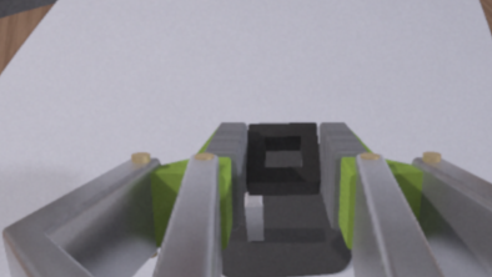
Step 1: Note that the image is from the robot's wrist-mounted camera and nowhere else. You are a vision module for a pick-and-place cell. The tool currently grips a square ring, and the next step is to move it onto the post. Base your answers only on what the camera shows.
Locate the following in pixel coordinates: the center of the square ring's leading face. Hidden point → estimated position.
(283, 165)

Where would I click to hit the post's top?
(253, 197)

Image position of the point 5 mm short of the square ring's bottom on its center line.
(283, 157)

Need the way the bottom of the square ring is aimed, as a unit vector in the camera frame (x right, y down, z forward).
[0.03, 0.64, 0.76]

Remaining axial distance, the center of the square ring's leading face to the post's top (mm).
18.5 mm

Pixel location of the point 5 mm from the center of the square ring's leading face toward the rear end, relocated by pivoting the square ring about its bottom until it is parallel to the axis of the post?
(283, 156)

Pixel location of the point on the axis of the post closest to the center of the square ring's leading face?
(251, 168)

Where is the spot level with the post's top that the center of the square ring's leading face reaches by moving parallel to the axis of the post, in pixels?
(282, 195)

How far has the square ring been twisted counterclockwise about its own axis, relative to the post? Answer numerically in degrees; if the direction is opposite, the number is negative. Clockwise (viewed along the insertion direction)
-3.8

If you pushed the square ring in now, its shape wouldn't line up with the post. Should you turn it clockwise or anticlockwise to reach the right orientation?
Turn it anticlockwise.

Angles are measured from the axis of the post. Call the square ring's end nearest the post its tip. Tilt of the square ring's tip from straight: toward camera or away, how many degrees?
Away, 4.1°

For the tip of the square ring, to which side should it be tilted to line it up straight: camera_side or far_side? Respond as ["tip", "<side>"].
["tip", "camera_side"]

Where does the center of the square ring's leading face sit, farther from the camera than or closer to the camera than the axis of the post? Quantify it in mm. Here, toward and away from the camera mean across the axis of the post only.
0.8 mm farther
